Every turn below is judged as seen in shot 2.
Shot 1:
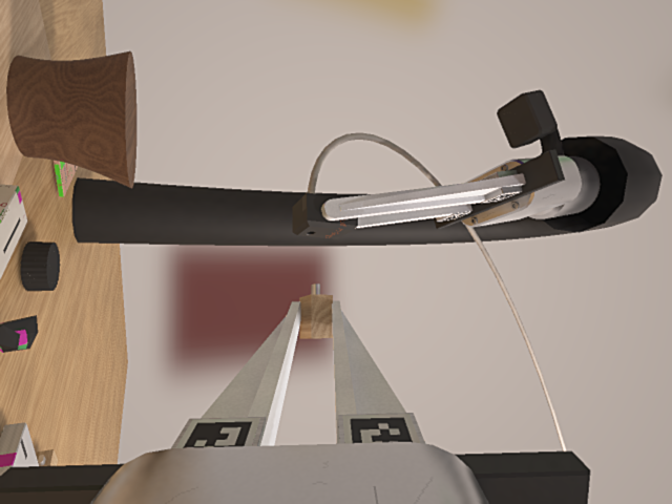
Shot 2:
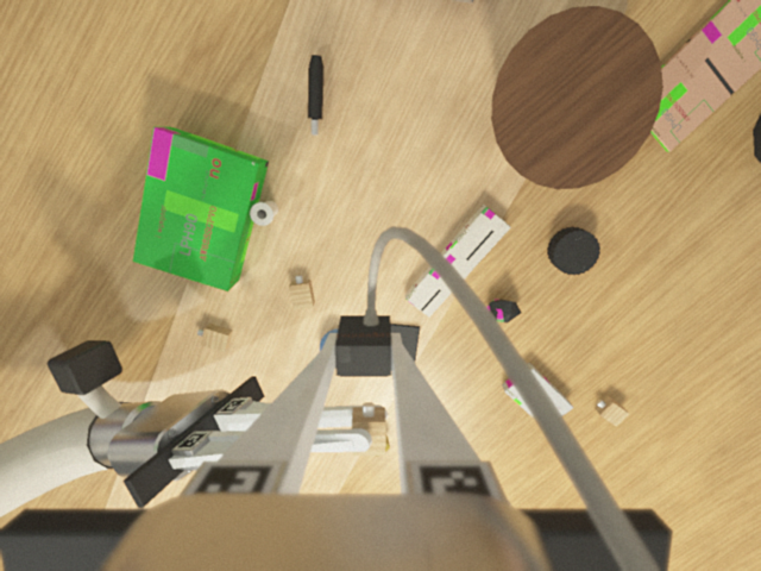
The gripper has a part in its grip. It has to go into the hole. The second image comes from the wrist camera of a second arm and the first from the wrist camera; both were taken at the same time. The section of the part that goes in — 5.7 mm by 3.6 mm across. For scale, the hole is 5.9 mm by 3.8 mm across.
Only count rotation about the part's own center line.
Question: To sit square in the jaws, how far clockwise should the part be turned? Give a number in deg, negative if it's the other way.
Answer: 24
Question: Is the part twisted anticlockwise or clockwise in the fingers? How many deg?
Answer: 24° anticlockwise
